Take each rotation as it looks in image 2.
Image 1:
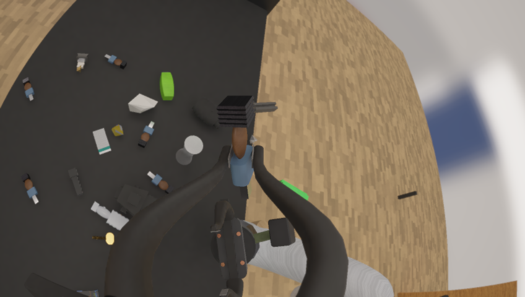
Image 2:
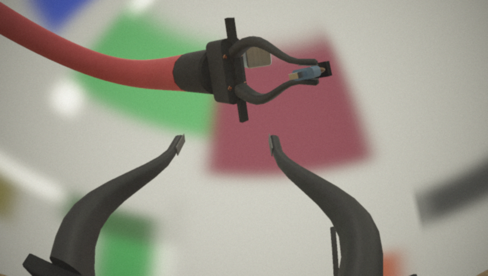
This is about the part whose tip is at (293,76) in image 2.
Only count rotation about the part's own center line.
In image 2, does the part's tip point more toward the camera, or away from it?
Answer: toward

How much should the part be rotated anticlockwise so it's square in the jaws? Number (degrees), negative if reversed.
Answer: -11
